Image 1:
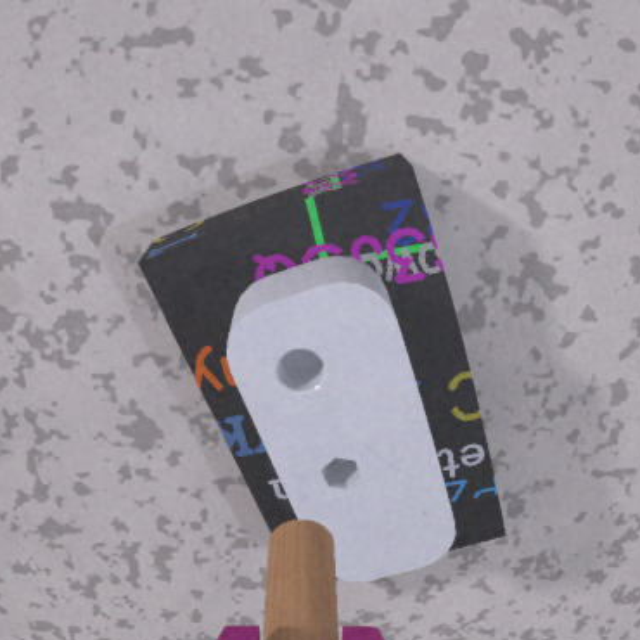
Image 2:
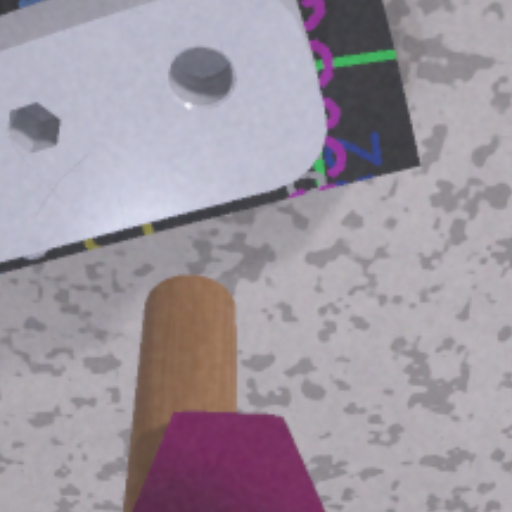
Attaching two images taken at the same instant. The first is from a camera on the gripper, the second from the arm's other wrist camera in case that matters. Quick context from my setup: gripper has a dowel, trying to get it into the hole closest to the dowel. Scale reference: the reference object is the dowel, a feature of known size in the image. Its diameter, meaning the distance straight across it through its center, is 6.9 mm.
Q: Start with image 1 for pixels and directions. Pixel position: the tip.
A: [301, 545]
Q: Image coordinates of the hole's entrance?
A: [301, 371]
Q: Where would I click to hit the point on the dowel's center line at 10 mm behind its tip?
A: [301, 615]
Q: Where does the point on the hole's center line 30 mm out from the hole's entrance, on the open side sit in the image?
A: [301, 486]
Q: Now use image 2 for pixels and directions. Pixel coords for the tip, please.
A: [190, 311]
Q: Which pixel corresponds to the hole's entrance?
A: [200, 78]
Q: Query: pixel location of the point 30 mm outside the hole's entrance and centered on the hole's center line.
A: [193, 232]
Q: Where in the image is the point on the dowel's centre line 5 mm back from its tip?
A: [188, 356]
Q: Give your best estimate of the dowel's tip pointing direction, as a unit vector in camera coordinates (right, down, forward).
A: [0.05, -0.63, 0.77]
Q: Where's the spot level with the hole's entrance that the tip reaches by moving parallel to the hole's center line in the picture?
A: [200, 78]
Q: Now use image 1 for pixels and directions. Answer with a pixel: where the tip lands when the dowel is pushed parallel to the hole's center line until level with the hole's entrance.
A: [301, 371]
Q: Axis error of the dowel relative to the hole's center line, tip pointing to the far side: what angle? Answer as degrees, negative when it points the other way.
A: 0
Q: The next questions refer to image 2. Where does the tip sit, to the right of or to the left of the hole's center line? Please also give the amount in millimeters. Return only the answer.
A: 0 mm
